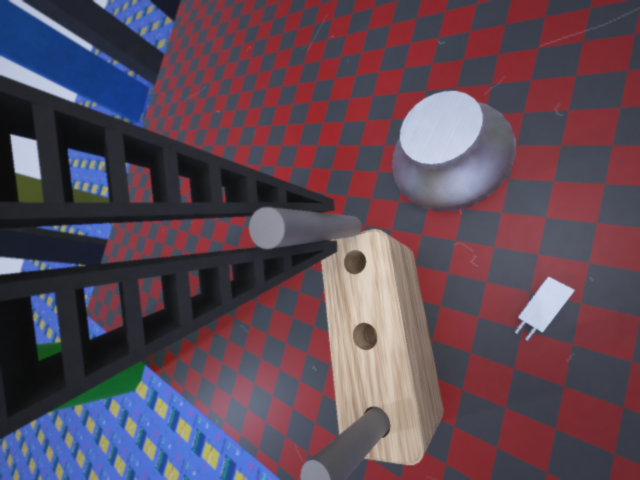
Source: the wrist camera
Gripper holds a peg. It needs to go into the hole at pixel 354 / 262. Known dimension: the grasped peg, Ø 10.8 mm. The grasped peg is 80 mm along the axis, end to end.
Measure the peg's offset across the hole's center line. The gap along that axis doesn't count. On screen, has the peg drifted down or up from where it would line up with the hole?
Up
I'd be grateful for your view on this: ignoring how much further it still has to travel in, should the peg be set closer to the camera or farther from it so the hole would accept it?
closer
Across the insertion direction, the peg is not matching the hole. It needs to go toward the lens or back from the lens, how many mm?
Toward the lens, 7.9 mm.
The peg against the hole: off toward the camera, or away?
away
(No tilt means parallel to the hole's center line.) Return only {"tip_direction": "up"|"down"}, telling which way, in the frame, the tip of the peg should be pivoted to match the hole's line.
{"tip_direction": "down"}
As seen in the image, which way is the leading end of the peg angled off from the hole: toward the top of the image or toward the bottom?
top
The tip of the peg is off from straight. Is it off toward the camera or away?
away
